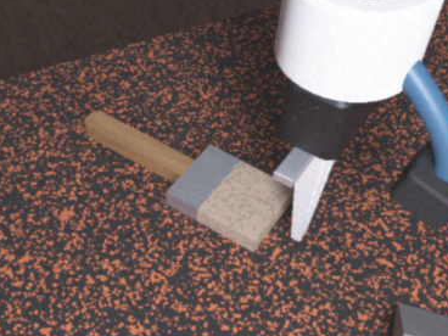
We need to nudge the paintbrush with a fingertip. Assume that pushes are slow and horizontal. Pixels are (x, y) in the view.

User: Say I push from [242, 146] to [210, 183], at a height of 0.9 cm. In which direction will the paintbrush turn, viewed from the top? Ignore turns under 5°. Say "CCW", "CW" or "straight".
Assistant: CW
